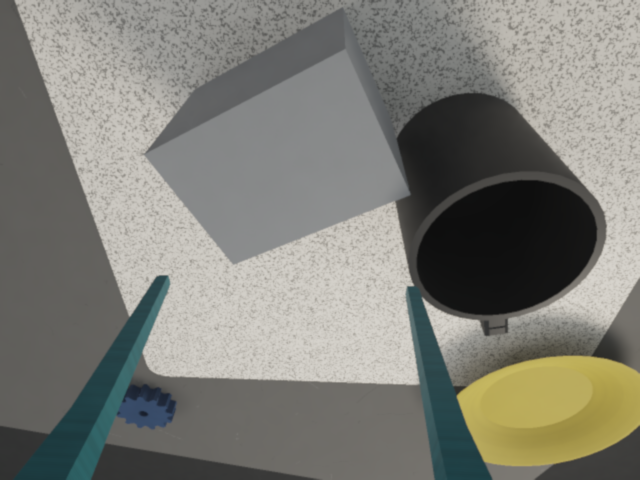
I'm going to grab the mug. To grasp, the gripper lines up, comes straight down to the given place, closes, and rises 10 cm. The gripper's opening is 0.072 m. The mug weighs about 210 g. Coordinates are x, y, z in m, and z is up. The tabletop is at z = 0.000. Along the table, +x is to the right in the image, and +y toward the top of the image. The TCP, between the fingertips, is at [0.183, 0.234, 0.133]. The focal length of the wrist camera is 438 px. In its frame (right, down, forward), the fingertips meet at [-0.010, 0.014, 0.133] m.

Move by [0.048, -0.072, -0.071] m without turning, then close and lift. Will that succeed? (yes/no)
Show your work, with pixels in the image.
Open fingertips: [327, 290] and [463, 297]
Their height above the table: 0.062 m
Way in: clear.
Between the pads: nothing. They close 0.006 m to the side of it.
Answer: no
